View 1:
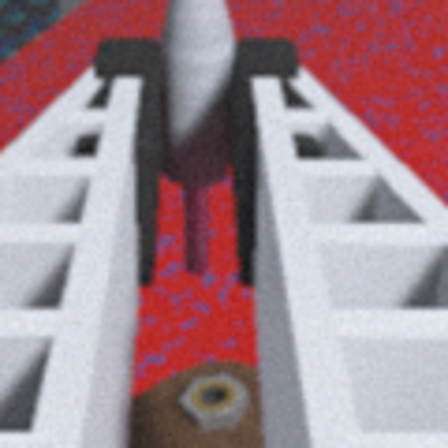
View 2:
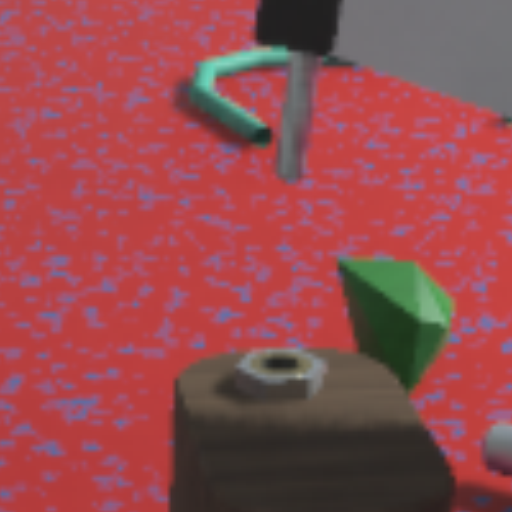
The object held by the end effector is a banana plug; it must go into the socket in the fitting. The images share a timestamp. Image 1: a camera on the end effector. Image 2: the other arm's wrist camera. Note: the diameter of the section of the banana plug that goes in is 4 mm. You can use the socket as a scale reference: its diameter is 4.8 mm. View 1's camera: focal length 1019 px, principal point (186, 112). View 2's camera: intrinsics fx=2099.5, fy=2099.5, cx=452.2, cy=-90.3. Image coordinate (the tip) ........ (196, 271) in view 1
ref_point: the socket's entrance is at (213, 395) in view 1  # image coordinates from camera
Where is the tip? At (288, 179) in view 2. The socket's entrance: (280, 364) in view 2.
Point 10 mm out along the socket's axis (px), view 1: (204, 346)
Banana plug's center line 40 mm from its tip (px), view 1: (196, 32)
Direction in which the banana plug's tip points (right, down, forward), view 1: [0.00, 0.90, 0.44]
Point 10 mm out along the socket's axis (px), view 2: (284, 288)
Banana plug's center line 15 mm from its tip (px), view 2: (305, 60)
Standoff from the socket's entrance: 24 mm
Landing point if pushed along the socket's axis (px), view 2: (279, 361)
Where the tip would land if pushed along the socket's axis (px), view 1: (217, 393)
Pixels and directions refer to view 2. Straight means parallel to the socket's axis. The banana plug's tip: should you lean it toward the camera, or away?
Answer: away
